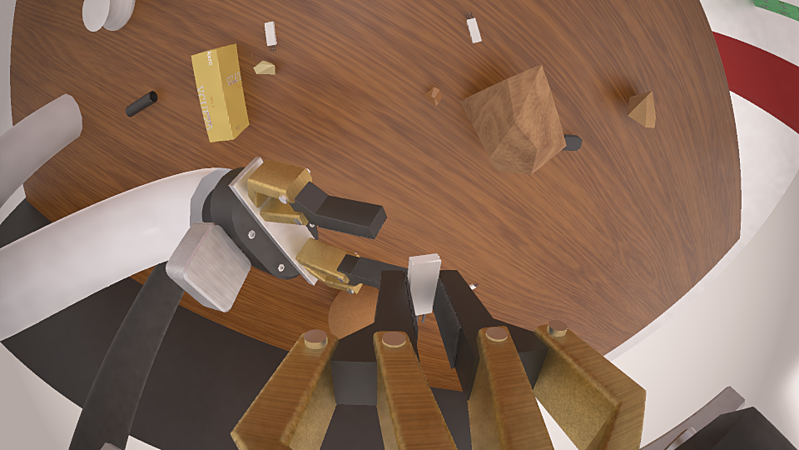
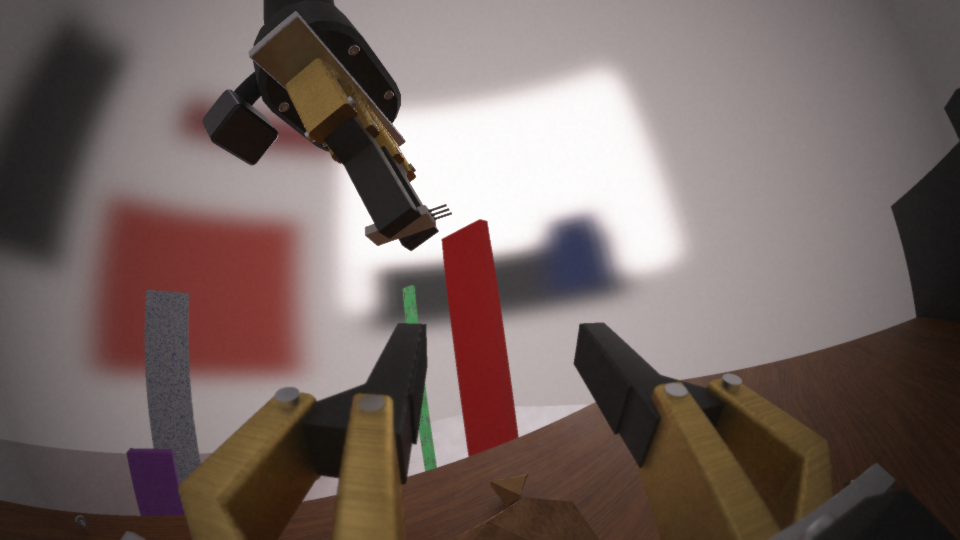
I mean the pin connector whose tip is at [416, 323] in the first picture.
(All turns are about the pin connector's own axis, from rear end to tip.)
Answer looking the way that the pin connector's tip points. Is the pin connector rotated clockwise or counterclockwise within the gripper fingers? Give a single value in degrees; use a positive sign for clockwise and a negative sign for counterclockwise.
-11
